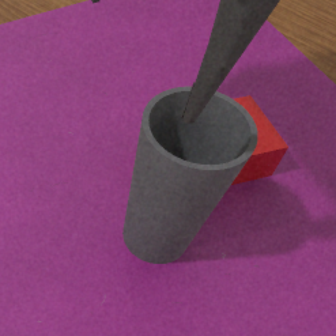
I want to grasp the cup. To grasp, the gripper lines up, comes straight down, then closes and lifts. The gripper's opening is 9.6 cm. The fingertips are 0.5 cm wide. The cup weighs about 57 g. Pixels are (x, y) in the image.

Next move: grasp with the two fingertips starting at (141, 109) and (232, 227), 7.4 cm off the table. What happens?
It's held firmly, and lifts cleanly.
